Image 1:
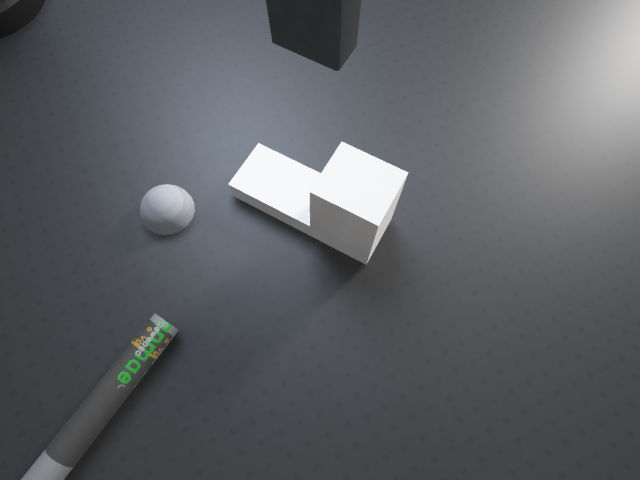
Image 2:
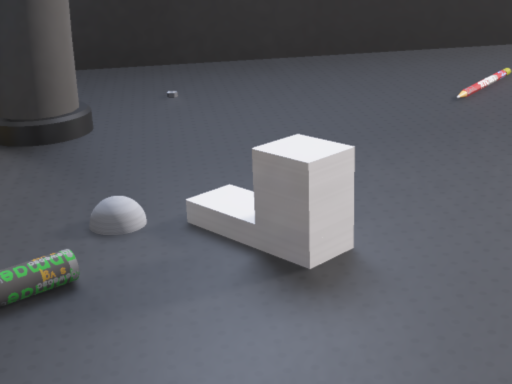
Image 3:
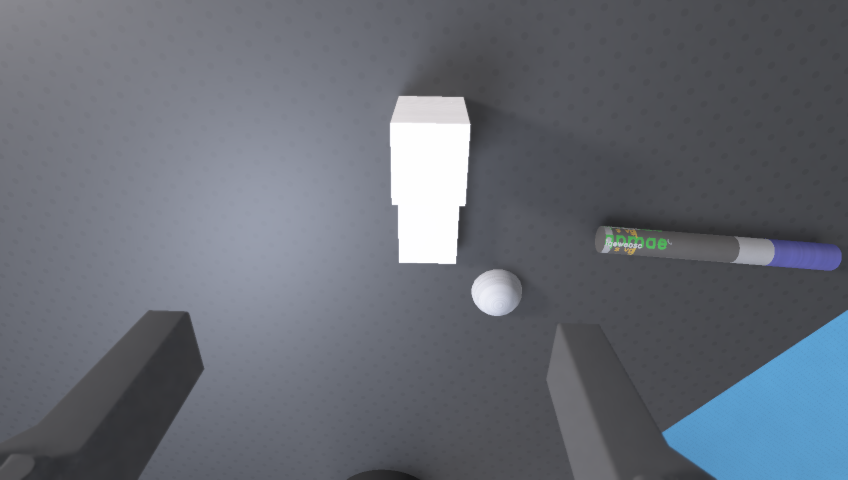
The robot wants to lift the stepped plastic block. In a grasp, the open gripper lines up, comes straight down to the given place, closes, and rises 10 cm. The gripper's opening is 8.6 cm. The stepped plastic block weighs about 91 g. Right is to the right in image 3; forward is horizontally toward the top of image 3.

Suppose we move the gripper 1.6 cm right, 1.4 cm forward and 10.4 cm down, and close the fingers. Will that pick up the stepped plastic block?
No.
